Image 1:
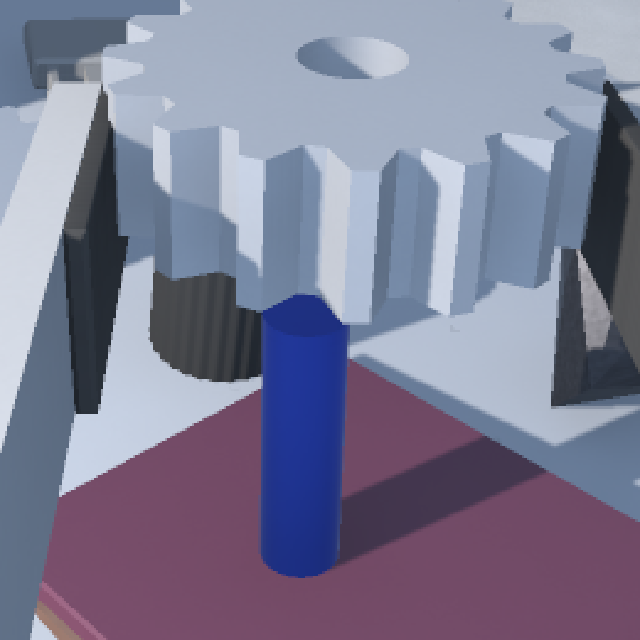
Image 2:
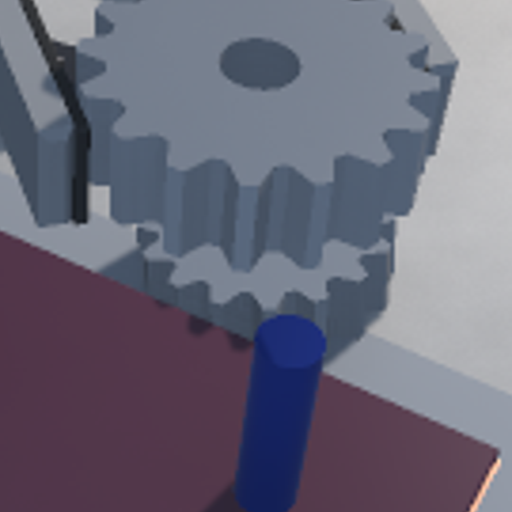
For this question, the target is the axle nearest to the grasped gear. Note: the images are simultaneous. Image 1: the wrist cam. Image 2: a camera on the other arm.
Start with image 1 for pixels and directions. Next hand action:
Move the grasped gear 4.0 mm left and 15.9 mm to the far side. Then guide it straight on.
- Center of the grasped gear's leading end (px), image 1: [345, 191]
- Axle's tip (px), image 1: [306, 313]
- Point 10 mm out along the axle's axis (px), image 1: [308, 244]
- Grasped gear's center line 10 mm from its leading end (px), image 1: [349, 106]
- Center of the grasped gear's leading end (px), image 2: [251, 150]
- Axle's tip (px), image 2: [290, 341]
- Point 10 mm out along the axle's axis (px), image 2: [297, 296]
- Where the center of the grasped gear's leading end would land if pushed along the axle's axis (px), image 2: [237, 271]
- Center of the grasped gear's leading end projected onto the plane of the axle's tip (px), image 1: [336, 386]
